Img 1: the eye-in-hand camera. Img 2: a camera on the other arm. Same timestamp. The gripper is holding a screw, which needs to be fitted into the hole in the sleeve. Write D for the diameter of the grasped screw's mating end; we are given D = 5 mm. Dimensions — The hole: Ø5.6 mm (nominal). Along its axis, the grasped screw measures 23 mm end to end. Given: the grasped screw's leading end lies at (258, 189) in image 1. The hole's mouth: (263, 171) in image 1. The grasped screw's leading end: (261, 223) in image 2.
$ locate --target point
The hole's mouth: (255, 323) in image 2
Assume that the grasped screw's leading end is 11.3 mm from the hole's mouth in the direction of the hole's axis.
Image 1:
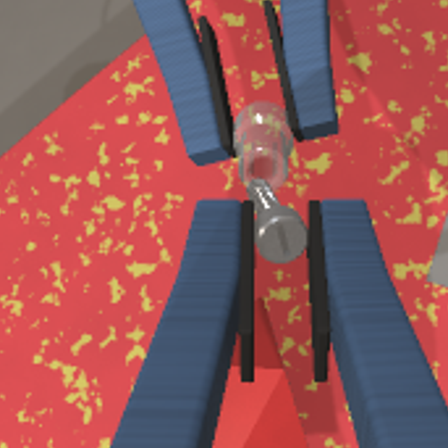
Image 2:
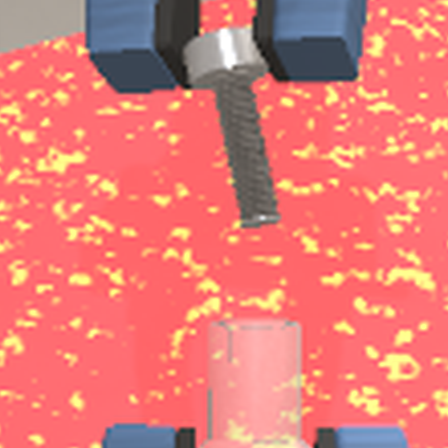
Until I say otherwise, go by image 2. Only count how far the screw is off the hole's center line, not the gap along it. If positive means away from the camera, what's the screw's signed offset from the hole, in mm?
-2 mm
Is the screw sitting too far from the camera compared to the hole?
No
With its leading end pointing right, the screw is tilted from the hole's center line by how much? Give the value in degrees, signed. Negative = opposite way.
12
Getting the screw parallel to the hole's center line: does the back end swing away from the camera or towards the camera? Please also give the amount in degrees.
0°
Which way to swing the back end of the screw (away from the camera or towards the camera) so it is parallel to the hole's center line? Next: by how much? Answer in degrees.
0°
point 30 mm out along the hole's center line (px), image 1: (264, 244)
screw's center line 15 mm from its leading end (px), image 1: (274, 222)
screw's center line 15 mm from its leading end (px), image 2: (235, 99)
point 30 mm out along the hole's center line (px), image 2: (256, 70)
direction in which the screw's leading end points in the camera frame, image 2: [0.20, 0.98, -0.01]
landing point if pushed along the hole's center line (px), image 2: (261, 321)
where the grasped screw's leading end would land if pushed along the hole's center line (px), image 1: (258, 164)
